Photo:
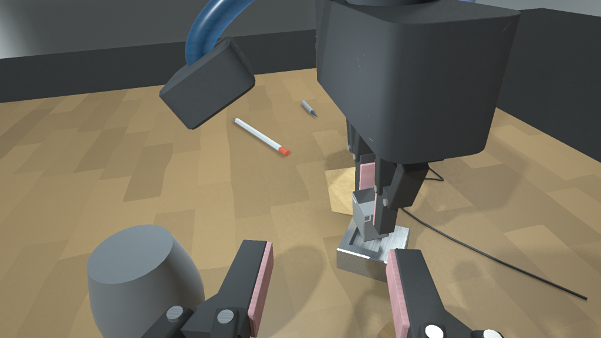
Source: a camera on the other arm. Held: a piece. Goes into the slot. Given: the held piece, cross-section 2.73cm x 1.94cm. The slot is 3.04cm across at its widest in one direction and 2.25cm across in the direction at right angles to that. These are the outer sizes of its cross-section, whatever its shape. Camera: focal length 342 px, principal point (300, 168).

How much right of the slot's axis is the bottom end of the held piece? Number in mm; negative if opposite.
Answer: +1.0
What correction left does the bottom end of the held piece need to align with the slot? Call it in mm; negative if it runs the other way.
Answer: +1.0
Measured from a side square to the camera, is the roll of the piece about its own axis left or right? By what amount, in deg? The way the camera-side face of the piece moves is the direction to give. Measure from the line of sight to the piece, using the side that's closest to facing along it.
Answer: Right, 22.2 degrees
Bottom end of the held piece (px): (370, 226)
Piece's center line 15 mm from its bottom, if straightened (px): (371, 211)
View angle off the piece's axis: 42.3 degrees
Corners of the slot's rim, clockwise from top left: (359, 220), (386, 226), (377, 252), (348, 244)
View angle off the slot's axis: 47.2 degrees
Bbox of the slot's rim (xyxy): [348, 220, 386, 252]
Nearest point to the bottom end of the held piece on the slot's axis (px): (368, 226)
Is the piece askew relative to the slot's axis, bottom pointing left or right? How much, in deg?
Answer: Right, 1.4 degrees
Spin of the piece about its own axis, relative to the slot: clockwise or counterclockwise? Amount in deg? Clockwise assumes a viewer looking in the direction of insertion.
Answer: Counterclockwise, 35.0 degrees
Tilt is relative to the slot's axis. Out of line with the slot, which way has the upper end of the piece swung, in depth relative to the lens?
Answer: Toward the lens
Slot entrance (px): (368, 235)
